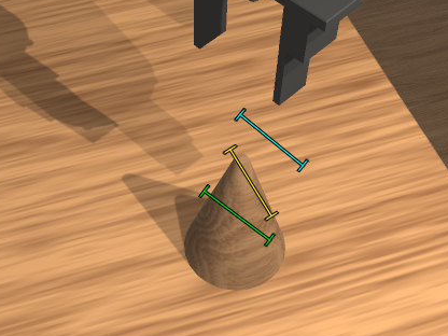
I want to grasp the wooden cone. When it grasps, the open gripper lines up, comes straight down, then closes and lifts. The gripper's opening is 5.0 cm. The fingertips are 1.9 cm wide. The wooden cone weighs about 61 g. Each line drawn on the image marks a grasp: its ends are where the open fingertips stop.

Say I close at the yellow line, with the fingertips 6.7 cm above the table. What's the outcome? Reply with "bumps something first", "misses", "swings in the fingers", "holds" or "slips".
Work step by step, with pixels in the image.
Open fingertips: (230, 149) and (271, 216)
Way in: clear.
The fingers overlap it by 2.0 cm from their tips.
Width at the pads: 1.9 cm
Once gripped, the pads press on it about 20° from head-on.
Weight: about 61 g
Center of mass: (236, 223), 0.2 cm horizontally from the middle of where it's gripped
The pads can hold that.
Answer: holds
